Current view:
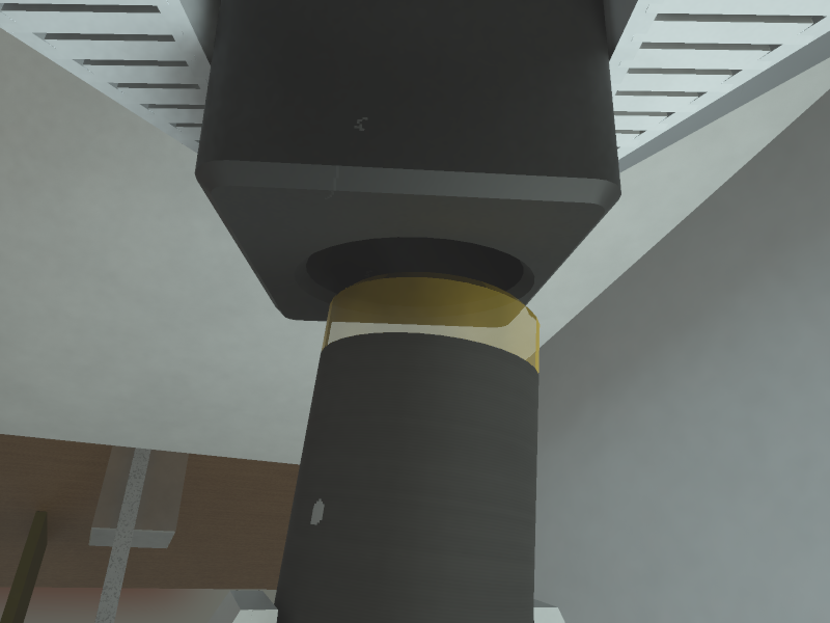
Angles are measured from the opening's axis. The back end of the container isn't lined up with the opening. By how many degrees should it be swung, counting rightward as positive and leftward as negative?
+5.0°
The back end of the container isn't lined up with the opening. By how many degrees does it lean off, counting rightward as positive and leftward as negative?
-5.0°
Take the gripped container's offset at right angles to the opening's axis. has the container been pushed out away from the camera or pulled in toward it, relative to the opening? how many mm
pushed out away from the camera, 1.4 mm
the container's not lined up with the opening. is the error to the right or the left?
to the right
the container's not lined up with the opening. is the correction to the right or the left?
to the left
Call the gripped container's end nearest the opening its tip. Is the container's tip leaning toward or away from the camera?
It's leaning away from the camera.
